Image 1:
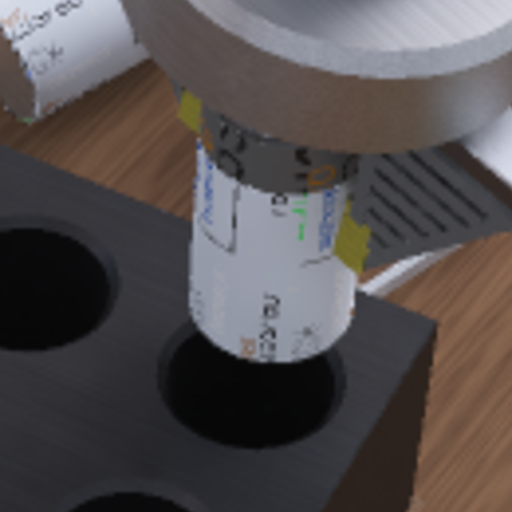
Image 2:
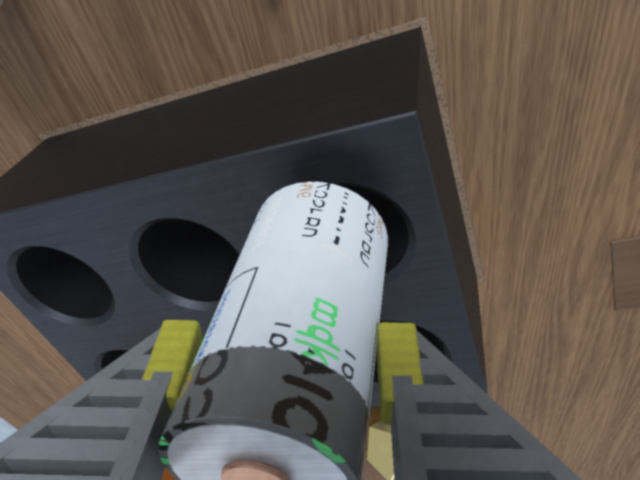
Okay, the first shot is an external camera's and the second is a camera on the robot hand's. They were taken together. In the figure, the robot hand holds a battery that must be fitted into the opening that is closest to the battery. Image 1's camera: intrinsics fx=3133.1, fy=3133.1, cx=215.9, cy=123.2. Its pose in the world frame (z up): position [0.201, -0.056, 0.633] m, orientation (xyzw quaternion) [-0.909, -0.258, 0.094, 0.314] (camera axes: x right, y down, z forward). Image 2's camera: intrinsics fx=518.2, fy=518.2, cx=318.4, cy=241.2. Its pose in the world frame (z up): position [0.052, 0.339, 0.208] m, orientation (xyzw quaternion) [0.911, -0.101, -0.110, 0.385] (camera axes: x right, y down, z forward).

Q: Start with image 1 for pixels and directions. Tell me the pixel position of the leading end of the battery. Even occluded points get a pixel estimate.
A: [271, 300]
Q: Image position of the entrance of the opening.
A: [251, 375]
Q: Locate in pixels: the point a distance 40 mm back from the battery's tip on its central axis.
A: [283, 161]
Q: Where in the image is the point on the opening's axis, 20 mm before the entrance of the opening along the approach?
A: [257, 309]
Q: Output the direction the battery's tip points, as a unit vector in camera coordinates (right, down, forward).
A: [-0.05, 0.70, 0.71]
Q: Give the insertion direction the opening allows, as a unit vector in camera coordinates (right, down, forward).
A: [-0.05, 0.71, 0.71]
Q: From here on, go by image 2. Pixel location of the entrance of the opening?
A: [345, 241]
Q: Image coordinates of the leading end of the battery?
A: [320, 237]
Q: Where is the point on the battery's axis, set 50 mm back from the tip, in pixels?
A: [273, 416]
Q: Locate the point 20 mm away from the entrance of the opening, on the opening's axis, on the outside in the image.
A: [335, 292]
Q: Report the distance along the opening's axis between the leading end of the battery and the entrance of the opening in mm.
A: 11.1 mm
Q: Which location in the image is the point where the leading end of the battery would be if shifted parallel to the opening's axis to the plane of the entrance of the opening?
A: [327, 211]
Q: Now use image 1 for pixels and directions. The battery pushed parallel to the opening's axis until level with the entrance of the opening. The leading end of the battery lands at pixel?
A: [267, 337]
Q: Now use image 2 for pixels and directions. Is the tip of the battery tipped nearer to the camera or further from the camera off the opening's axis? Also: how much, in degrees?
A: 0°
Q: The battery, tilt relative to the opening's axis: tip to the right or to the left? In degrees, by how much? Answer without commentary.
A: 0°
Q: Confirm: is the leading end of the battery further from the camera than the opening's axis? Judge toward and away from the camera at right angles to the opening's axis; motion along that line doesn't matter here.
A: No
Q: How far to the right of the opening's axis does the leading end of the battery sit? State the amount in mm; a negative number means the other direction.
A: -6.6
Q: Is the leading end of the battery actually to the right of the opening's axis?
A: No
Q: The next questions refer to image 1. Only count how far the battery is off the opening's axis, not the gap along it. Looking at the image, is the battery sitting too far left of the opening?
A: No
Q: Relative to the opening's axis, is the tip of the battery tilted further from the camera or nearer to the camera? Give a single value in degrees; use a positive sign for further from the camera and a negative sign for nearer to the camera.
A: 0
